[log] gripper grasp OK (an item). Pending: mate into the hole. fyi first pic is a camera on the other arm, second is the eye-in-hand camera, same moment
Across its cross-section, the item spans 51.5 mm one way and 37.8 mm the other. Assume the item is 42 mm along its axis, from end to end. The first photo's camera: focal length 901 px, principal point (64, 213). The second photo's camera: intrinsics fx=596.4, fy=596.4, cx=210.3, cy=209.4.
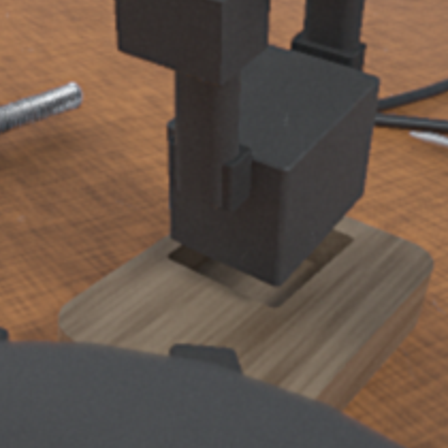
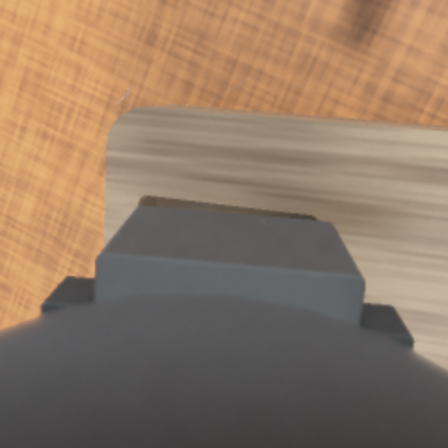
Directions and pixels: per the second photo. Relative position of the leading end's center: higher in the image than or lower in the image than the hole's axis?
higher

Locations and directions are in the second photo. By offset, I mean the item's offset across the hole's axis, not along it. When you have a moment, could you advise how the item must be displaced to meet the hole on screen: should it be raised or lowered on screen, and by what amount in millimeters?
Lowered, 2.1 mm

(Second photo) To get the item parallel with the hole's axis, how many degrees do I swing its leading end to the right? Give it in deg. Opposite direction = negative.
11.8

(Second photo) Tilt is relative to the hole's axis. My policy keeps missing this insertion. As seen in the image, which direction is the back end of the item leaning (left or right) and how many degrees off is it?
Right, 11.8 degrees

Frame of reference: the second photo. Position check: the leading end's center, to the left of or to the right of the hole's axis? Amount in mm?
right, 5.7 mm

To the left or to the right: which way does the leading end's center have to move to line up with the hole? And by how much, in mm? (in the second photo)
left, 5.7 mm
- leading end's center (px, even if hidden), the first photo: (268, 216)
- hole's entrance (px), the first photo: (262, 247)
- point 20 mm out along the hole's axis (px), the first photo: (272, 192)
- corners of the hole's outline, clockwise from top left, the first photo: (163, 257), (251, 195), (356, 238), (276, 310)
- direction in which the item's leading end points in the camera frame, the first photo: [0.10, 0.76, 0.64]
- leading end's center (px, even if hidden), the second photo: (228, 282)
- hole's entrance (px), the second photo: (221, 270)
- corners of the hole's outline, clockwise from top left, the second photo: (138, 194), (320, 216), (306, 348), (134, 318)
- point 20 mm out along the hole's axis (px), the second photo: (202, 293)
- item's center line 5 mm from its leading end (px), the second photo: (228, 288)
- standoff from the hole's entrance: 15.1 mm
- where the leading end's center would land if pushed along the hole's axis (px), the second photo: (240, 265)
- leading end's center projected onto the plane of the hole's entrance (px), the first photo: (260, 257)

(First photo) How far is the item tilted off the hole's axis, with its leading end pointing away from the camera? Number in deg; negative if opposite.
10.7

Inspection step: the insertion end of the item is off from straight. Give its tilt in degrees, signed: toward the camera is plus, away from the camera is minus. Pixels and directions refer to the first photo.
-10.7°

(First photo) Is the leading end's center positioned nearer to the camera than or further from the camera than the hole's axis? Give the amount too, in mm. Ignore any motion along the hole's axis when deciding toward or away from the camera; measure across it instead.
nearer, 6.1 mm

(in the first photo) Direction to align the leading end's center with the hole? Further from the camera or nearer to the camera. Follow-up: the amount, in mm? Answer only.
further, 6.1 mm
